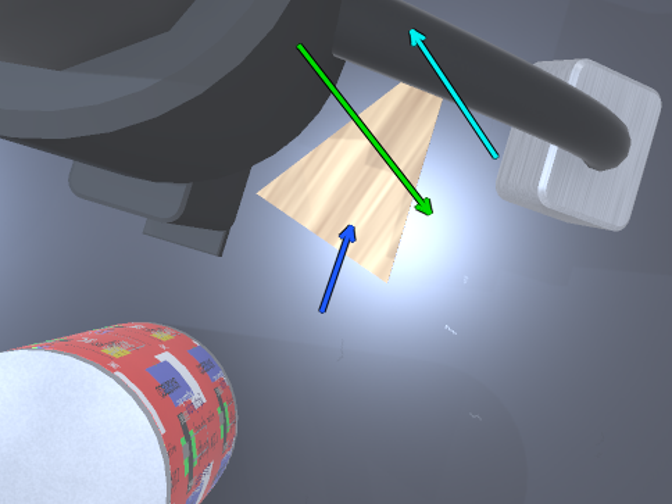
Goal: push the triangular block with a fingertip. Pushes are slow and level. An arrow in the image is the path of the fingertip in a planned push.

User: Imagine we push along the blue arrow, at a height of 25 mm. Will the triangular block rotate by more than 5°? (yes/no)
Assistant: no
